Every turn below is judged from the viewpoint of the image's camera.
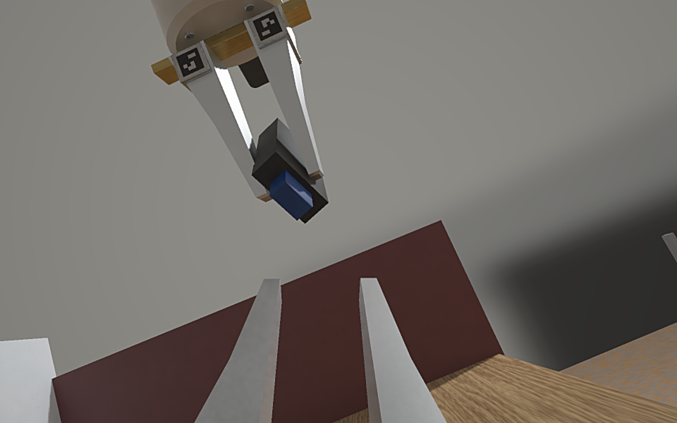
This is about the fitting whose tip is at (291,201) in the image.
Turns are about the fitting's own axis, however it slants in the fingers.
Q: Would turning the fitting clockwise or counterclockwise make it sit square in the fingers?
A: Clockwise

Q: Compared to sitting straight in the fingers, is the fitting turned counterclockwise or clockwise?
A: Counterclockwise

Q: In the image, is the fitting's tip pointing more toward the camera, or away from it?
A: Toward
